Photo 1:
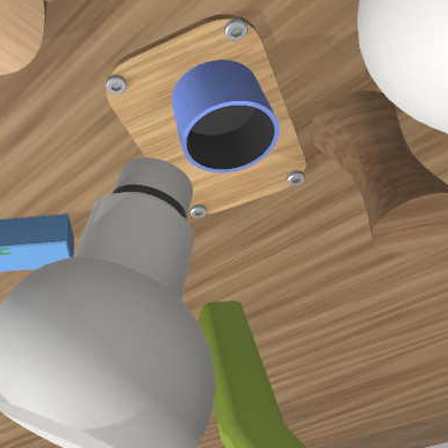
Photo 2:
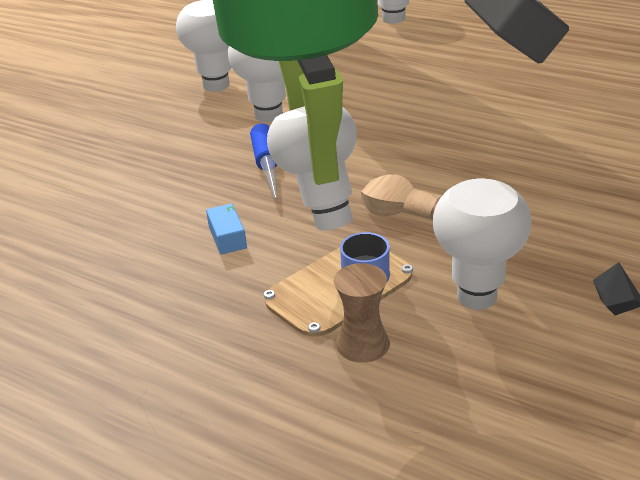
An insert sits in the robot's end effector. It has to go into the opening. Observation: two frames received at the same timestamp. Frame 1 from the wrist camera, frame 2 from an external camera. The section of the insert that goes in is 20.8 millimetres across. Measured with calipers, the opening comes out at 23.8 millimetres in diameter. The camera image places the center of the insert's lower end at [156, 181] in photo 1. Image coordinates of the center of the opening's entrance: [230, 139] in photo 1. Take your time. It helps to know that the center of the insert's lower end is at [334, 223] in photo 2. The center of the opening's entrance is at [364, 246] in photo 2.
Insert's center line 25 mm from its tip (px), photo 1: [131, 259]
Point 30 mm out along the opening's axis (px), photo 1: [263, 229]
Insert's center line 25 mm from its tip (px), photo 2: [323, 180]
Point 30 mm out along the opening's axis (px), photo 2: [363, 200]
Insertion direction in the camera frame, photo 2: [0.06, 0.81, 0.59]
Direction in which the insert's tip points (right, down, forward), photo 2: [0.25, 0.93, 0.28]
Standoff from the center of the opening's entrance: 4.2 mm
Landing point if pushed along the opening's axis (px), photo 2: [335, 230]
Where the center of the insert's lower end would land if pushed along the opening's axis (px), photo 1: [155, 170]
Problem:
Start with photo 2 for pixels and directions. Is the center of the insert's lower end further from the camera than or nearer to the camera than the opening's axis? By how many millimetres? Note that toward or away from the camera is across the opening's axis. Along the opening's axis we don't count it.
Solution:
16.7 mm further
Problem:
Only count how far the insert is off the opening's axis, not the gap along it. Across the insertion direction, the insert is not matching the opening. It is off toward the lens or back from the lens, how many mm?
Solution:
Back from the lens, 16.7 mm.
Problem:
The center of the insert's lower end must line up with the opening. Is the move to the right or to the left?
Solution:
Right
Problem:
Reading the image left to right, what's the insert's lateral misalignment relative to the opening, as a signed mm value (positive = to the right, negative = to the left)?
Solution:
-15.6 mm
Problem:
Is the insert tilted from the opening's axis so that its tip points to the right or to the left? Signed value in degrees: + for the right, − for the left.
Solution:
11.3
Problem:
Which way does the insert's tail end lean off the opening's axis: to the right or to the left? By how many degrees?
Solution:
11.3° left
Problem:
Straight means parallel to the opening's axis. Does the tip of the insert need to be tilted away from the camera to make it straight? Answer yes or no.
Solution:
yes
